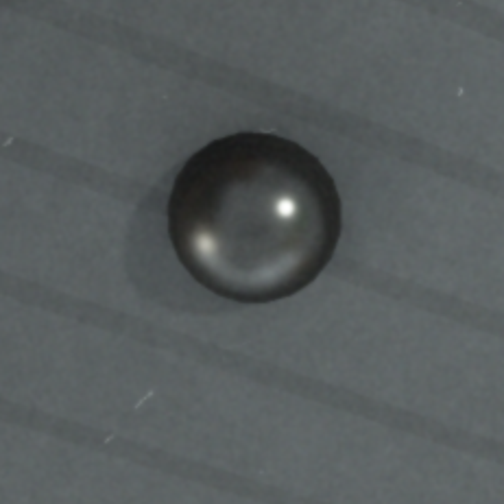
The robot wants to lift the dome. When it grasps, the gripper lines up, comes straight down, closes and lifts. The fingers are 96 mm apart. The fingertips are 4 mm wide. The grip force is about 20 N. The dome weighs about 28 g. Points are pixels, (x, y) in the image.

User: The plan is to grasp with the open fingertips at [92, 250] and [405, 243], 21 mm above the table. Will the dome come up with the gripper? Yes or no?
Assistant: No
